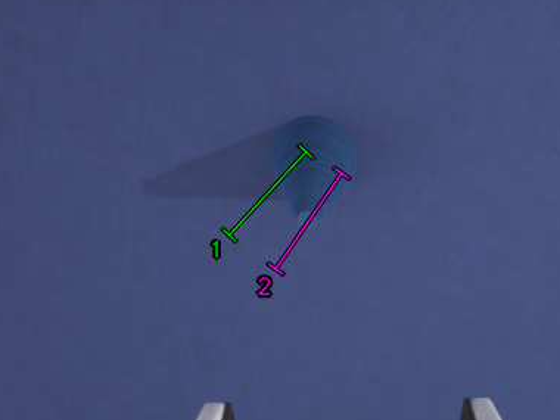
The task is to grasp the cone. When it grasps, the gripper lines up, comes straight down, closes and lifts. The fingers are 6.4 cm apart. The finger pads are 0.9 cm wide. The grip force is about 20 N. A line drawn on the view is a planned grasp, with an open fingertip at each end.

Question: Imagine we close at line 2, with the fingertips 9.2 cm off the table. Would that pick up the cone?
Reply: Yes
